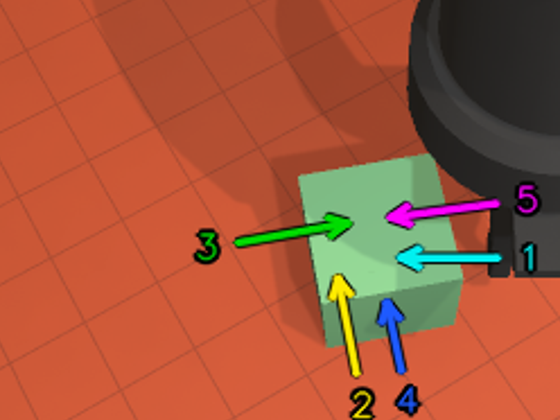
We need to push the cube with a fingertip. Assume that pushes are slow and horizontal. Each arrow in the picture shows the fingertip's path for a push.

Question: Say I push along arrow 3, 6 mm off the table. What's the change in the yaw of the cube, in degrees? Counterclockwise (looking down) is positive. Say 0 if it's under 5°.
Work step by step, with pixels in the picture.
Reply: The push goes from (237, 242) to (347, 223).
In the picture, it goes mostly right.
The center of mass is at (378, 252). Projected to the push's height, it's at (378, 271).
The push's line passes above the center of mass.
Pushing right, above the center of mass, turns it clockwise.
Answer: -24
